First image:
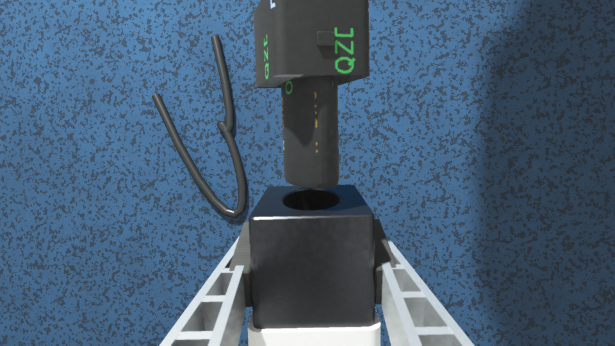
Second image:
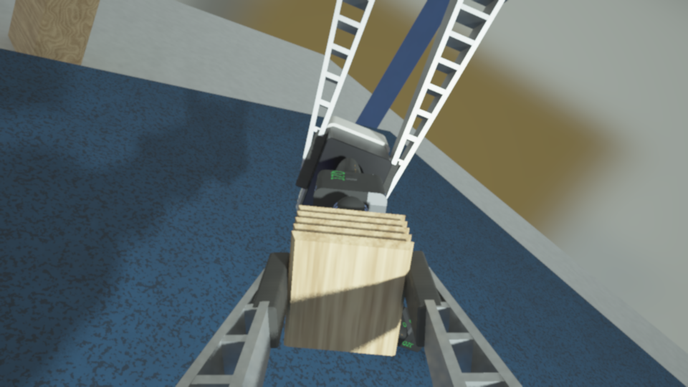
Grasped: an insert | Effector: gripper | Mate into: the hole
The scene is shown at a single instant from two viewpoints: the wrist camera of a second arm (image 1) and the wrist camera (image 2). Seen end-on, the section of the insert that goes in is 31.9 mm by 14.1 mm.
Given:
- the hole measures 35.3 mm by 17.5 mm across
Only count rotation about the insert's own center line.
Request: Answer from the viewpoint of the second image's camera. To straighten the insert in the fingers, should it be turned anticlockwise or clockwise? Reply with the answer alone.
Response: anticlockwise
